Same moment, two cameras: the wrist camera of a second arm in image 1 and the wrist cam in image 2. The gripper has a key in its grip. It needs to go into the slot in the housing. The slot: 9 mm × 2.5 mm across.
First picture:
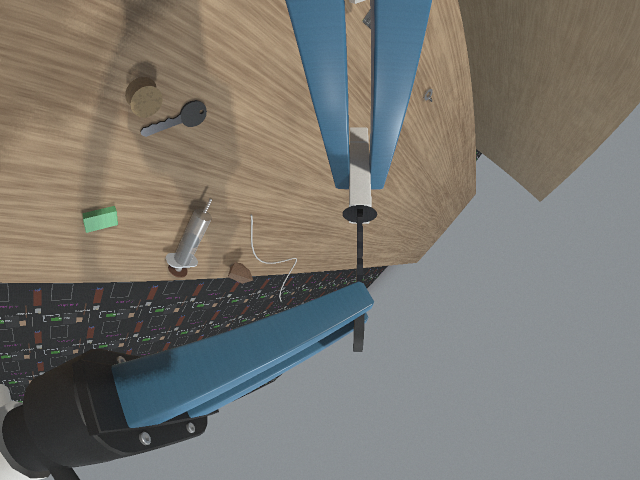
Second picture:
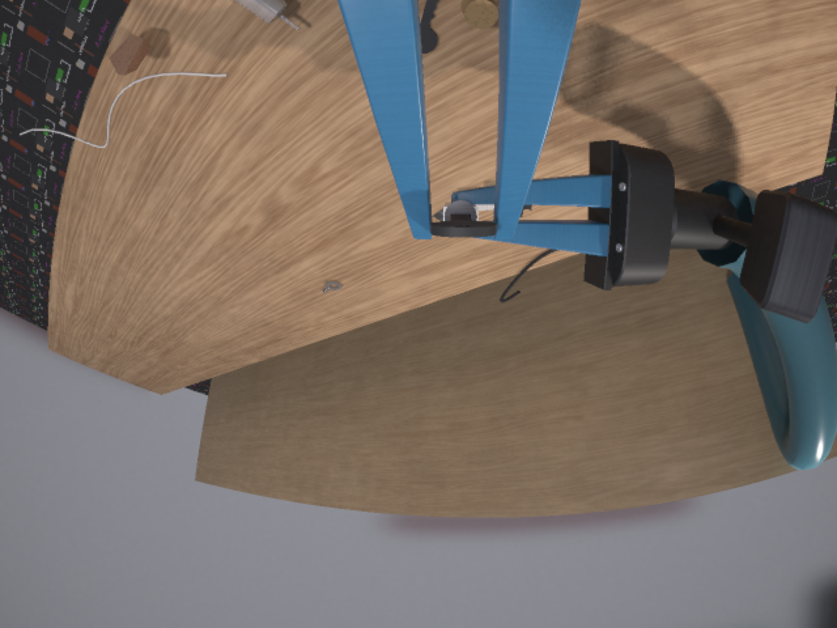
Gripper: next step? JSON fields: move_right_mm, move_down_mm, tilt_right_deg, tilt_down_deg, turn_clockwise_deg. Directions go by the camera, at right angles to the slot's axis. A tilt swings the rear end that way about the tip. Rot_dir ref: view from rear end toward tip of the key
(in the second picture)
{"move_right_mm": 0.0, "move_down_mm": 0.0, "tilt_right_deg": 0, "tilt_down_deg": 0, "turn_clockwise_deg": 0}
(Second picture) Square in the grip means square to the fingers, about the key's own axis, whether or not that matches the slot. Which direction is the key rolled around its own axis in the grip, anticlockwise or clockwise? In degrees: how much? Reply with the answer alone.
0 deg
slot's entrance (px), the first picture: (359, 214)
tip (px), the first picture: (359, 215)
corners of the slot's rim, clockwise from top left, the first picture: (357, 208), (363, 208), (362, 219), (356, 219)
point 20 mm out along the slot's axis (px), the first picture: (359, 258)
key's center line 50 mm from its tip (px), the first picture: (358, 337)
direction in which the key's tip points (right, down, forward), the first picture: [0.06, -0.90, 0.43]
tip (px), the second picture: (460, 216)
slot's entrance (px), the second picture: (460, 216)
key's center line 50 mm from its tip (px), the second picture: (464, 230)
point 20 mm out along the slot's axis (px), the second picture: (461, 221)
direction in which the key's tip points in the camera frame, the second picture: [0.09, -0.33, 0.94]
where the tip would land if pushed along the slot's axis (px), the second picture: (460, 216)
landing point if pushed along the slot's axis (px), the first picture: (359, 214)
